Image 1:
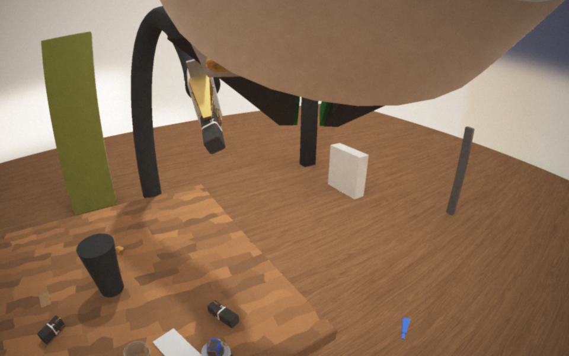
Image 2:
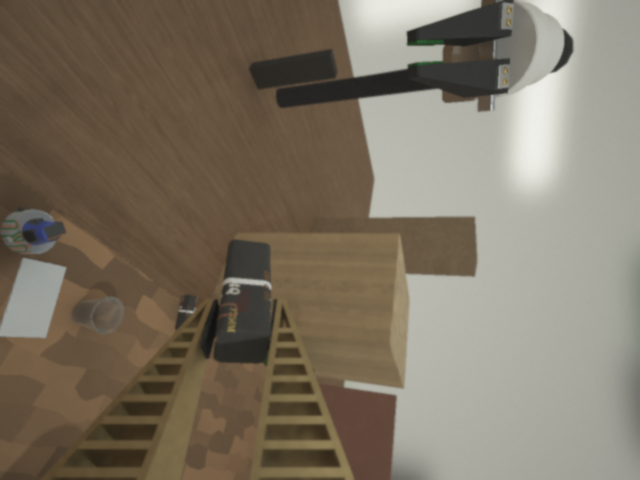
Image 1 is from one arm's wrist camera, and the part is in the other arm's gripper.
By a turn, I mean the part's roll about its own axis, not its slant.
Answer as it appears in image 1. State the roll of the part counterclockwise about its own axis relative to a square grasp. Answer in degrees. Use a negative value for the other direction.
14

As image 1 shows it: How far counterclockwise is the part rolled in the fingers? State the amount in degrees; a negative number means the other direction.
14

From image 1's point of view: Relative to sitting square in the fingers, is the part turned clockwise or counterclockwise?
counterclockwise

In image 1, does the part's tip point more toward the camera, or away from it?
toward
